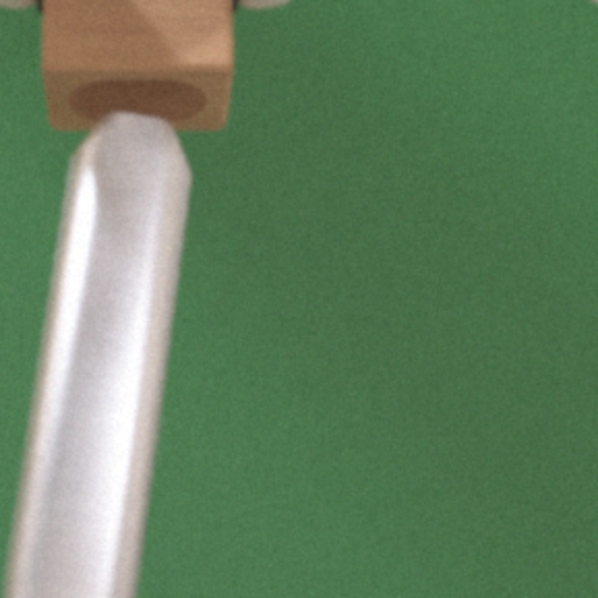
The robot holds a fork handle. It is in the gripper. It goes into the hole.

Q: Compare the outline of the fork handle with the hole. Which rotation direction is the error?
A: Clockwise

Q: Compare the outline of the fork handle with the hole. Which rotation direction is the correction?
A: Counterclockwise

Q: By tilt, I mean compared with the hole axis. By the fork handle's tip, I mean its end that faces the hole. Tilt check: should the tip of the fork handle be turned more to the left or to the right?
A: left

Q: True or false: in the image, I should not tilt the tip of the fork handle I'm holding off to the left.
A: False

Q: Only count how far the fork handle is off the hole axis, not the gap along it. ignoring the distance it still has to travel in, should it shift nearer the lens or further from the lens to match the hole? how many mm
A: further from the lens, 3 mm

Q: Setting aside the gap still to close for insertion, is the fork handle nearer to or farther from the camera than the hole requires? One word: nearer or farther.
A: nearer

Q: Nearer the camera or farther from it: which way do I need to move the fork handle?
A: Farther from it.
